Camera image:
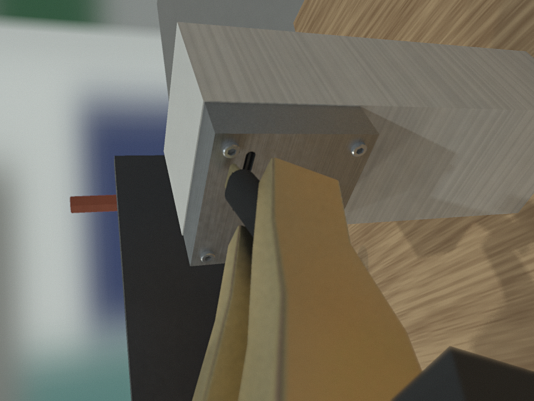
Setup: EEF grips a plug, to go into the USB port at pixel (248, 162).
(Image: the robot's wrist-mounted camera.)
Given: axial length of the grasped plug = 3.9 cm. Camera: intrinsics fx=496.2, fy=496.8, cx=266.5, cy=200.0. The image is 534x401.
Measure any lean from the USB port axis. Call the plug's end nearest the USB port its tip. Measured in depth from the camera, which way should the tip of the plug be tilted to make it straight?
Toward the camera
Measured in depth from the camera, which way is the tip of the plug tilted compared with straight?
Away from the camera
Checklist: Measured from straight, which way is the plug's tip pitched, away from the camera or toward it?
The tip is pitched 14° away from the camera.
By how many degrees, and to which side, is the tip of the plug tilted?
11° to the left
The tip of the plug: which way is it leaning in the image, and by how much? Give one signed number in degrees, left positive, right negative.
11°
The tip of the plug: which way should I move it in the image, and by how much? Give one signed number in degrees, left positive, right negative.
-11°
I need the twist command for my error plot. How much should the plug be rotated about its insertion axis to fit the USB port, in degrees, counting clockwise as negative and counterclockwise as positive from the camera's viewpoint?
10°
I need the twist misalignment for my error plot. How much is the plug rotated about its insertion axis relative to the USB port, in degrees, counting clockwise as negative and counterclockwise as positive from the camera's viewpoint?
-10°
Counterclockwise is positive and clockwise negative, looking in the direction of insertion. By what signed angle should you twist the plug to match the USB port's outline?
+10°
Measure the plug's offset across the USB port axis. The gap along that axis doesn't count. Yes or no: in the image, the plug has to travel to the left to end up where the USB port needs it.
No
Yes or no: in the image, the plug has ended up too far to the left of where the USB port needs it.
Yes
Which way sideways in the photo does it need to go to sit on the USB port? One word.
right
